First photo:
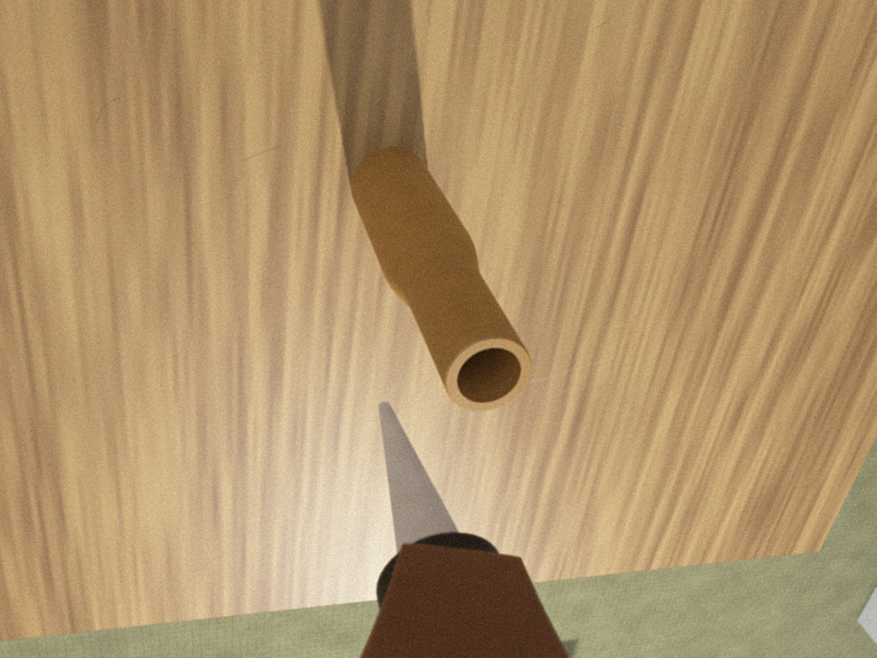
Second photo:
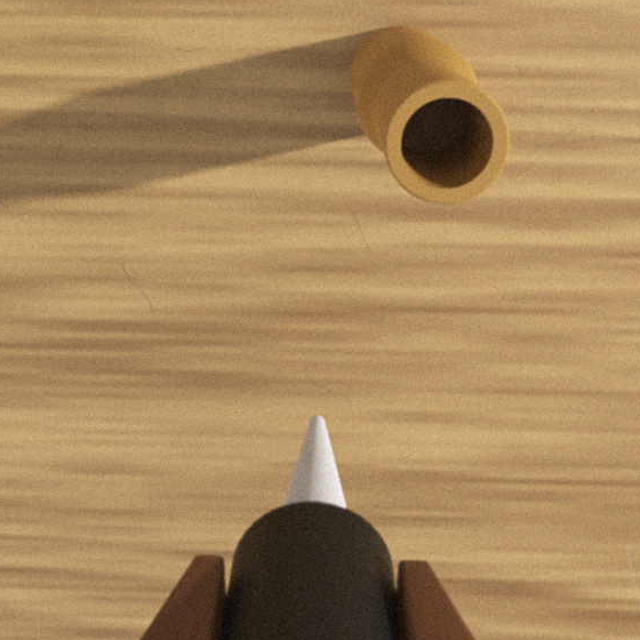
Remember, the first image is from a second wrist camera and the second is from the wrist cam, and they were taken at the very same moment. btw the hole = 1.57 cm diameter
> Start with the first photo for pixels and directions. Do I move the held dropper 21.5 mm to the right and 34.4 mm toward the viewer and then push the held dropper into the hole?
Not yet. That move goes the wrong way. Move the held dropper 21.5 mm to the right and 34.4 mm away from the viewer. Then guide it straight in.
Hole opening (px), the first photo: (489, 375)
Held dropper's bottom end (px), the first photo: (384, 406)
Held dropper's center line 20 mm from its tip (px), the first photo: (409, 484)
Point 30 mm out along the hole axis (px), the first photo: (532, 459)
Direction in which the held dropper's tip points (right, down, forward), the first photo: [-0.24, -0.52, 0.82]
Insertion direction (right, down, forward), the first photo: [-0.24, -0.52, 0.82]
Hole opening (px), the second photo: (447, 143)
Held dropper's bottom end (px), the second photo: (317, 422)
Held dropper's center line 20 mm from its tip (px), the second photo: (315, 488)
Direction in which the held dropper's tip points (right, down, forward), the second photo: [0.04, -0.26, 0.96]
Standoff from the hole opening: 37.9 mm
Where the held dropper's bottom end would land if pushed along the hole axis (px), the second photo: (319, 333)
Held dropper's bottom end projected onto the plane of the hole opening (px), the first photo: (349, 298)
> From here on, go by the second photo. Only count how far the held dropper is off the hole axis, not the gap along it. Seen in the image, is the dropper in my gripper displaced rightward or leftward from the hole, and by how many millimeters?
Leftward, 21.5 mm
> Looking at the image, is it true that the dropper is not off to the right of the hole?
Yes
